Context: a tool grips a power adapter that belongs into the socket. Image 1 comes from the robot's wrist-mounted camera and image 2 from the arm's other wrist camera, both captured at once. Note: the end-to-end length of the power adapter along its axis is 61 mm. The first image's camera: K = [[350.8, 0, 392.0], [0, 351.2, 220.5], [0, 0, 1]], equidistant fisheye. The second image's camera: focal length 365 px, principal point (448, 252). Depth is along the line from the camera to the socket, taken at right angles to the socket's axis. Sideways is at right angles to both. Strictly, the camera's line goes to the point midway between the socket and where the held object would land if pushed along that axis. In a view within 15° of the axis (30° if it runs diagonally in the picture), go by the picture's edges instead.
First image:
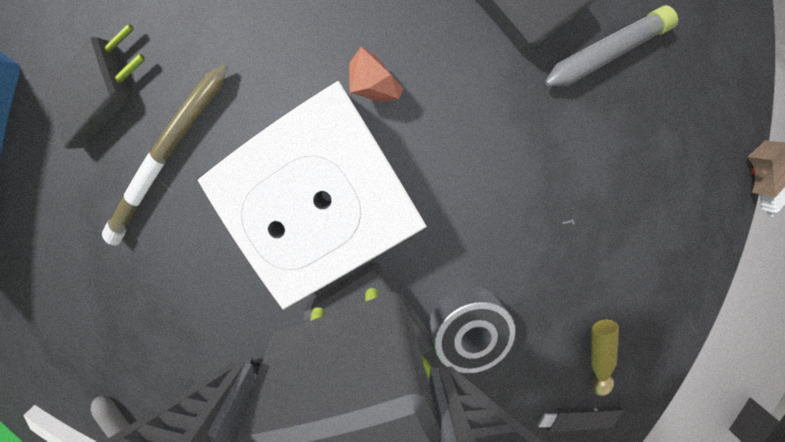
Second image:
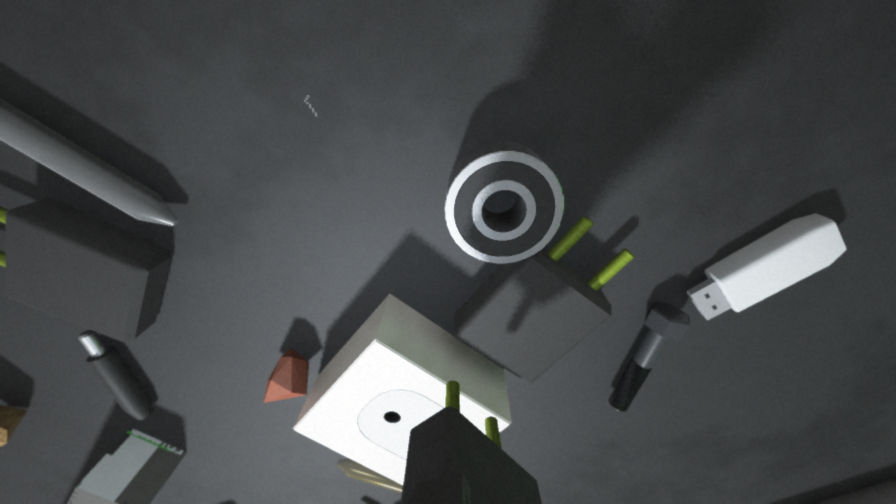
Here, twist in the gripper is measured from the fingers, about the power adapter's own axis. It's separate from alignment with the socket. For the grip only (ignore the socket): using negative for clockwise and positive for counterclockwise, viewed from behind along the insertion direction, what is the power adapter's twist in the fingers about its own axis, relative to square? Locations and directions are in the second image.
21°

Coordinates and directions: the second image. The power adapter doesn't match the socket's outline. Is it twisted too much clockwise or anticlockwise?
clockwise

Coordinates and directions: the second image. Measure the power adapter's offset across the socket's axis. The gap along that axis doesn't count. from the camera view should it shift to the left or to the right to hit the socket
to the left

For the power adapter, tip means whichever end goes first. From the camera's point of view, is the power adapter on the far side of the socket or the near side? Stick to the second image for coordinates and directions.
The near side

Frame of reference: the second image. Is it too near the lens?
Yes

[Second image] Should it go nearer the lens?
No

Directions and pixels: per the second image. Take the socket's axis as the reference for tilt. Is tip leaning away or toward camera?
away

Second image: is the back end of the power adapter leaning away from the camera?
no
